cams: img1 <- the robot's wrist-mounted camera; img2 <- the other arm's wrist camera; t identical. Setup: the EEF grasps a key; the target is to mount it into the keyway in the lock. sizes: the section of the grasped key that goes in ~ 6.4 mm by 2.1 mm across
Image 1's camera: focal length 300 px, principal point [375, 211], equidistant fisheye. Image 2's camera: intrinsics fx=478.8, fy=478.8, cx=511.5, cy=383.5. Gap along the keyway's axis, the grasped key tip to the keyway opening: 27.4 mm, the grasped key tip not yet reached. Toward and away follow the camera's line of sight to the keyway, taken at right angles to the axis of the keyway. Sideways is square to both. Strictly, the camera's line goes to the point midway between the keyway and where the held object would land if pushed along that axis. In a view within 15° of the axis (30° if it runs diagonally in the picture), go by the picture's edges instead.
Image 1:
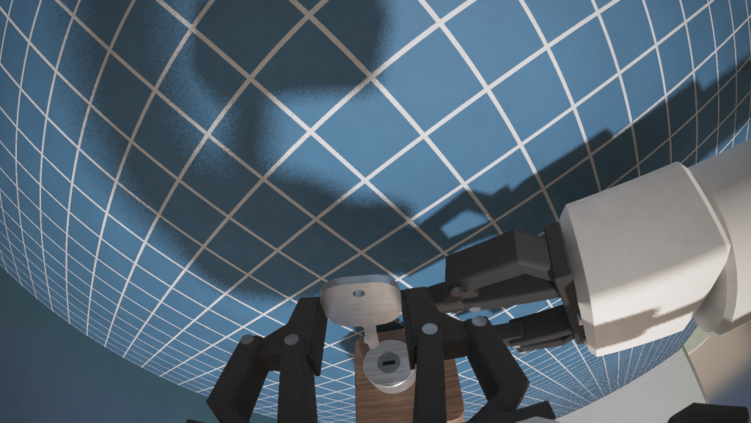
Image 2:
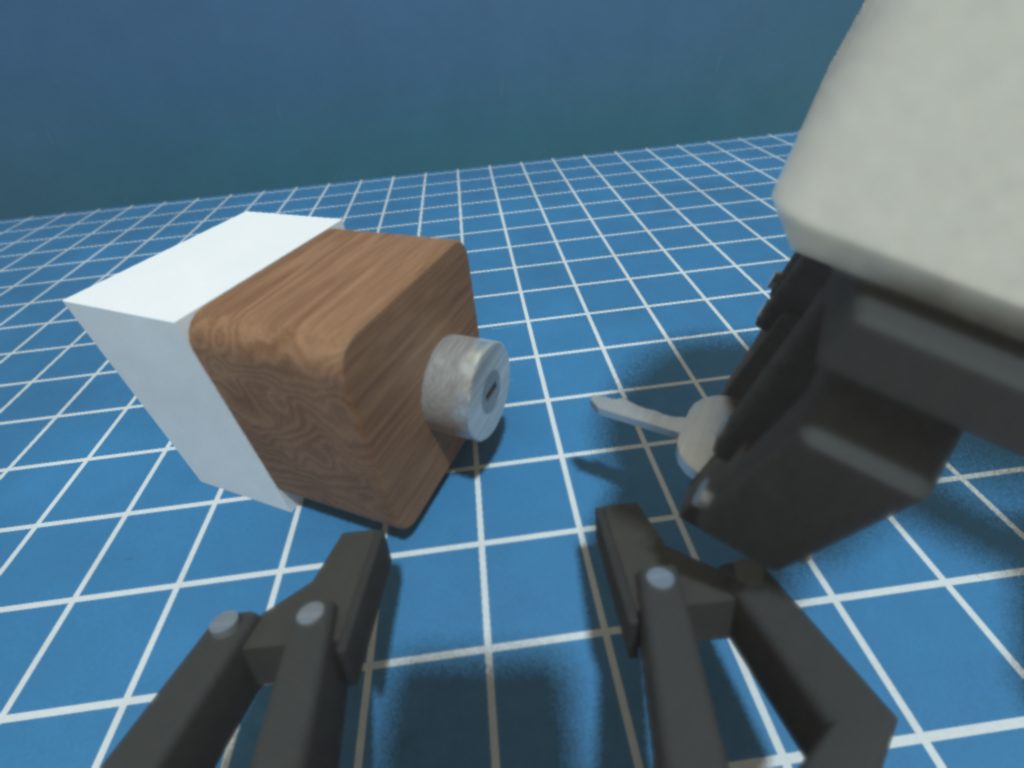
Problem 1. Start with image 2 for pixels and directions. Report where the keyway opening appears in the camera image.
[491, 391]
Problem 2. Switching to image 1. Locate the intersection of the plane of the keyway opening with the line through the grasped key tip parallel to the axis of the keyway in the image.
[385, 367]
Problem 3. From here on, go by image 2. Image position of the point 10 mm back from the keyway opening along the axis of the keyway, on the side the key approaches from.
[525, 398]
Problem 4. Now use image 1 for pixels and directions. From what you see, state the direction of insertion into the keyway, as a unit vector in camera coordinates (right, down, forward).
[0.24, 0.75, 0.62]
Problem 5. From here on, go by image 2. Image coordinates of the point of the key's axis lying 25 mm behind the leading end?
[692, 430]
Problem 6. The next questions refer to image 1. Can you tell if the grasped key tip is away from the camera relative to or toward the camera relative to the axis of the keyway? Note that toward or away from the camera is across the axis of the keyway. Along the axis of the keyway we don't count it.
Toward
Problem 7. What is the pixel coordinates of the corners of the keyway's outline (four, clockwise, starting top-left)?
[382, 361], [394, 359], [395, 363], [382, 365]
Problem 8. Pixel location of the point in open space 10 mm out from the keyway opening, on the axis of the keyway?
[384, 355]
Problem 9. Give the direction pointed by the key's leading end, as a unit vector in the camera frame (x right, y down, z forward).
[0.09, 0.77, 0.63]
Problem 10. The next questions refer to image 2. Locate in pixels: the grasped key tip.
[591, 399]
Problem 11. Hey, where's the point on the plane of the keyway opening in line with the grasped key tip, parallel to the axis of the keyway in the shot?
[493, 380]
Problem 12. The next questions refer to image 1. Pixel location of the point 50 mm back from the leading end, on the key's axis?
[356, 280]
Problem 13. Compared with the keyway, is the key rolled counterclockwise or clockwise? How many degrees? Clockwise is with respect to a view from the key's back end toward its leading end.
0°
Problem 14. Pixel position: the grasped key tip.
[372, 346]
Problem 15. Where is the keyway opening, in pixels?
[388, 362]
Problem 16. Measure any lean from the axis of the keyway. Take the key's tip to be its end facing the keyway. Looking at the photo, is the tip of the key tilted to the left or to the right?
To the left.
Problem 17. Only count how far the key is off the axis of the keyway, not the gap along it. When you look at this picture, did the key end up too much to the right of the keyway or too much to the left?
left
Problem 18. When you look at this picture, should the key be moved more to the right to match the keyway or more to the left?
right
